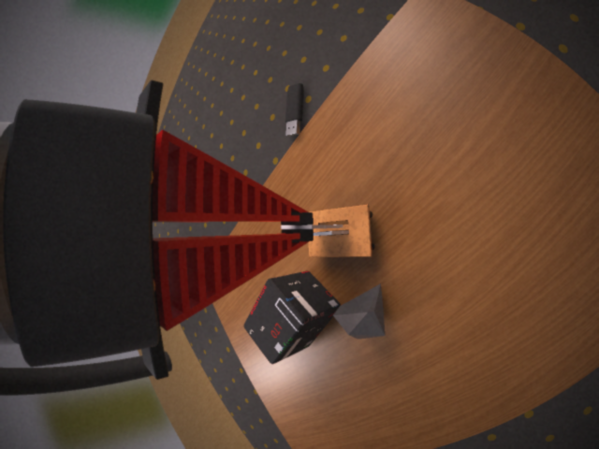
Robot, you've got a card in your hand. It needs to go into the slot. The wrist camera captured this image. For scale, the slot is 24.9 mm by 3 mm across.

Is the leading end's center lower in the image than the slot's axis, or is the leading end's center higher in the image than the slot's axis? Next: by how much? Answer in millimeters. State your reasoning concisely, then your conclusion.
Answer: Leading end at (327, 226), slot at (332, 223)
Gap along the axis ≈ 4.0 mm
Pushed straight in, it lands at (331, 226)
Its miss has a component of 2.8 px toward the bottom of the picture
Scale that way ≈ 1.48 px/mm
Offset = 2.8 / 1.48 = 1.9 mm
Answer: Lower, 1.9 mm
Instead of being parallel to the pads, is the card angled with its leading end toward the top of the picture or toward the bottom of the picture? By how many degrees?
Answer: 0 degrees
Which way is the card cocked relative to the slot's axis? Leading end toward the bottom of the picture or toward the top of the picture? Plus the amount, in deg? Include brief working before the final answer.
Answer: Leading end at (327, 226)
30 mm back along its center line: (297, 227)
If it were straight, that would be at (297, 227)
The difference has a component of 0.0 px toward the bottom of the picture
At about 1.72 px/mm, that's 0.0 / 1.72 = 0.0 mm
Its tail end leans asin(0.0 / 30) = 0° that way
Answer: 0 degrees
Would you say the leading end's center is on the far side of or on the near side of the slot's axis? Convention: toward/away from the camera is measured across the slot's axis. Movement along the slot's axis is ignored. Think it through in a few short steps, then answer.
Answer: Leading end at (327, 226), slot at (332, 223)
Gap along the axis ≈ 4.0 mm
Pushed straight in, it lands at (331, 226)
Its miss has a component of 1.6 px to the far side
Scale that way ≈ 1.21 px/mm
Offset = 1.6 / 1.21 = 1.3 mm
Answer: Far side
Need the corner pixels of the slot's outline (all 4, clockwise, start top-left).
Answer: (318, 222), (348, 219), (348, 224), (318, 226)
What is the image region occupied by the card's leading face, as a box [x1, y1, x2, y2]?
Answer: [313, 224, 343, 228]
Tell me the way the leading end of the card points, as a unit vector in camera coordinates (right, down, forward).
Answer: [0.66, -0.01, 0.75]
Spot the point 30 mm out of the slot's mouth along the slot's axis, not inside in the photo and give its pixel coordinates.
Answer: (304, 223)
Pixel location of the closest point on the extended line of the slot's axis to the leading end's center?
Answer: (329, 223)
